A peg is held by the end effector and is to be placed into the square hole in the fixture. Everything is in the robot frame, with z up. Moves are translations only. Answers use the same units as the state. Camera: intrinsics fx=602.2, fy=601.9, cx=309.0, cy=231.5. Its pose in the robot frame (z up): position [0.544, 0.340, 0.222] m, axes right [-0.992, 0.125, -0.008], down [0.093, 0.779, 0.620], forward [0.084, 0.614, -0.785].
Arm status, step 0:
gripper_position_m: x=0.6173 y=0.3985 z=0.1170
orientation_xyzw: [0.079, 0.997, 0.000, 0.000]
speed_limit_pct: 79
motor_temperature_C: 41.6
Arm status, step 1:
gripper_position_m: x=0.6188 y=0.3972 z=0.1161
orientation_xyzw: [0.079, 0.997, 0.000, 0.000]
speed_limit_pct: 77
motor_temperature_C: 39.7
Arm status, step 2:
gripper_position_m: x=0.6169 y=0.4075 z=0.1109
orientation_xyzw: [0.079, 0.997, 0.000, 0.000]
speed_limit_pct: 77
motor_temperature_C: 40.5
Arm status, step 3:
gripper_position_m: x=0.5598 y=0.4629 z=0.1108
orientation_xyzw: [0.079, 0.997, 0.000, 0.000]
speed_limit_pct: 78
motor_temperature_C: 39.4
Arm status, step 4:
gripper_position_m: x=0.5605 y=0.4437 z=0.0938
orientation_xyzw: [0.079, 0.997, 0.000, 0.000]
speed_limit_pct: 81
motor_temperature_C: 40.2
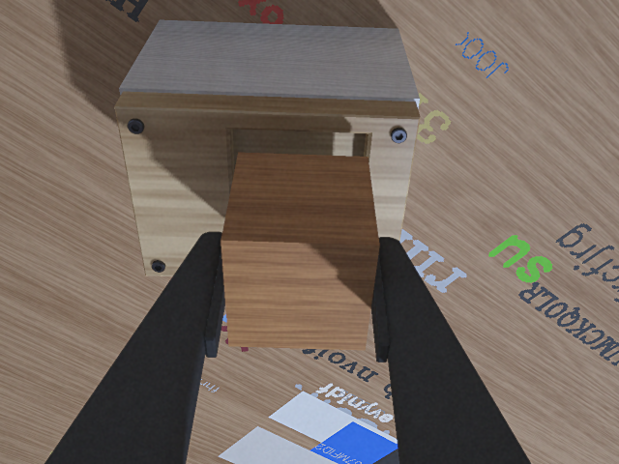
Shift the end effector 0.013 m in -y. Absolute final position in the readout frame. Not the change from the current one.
x=0.5605 y=0.4307 z=0.0938

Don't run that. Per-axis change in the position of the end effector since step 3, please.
x=0.0007 y=-0.0192 z=-0.0170

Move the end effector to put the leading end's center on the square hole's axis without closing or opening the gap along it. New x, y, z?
x=0.5619 y=0.4435 z=0.0938
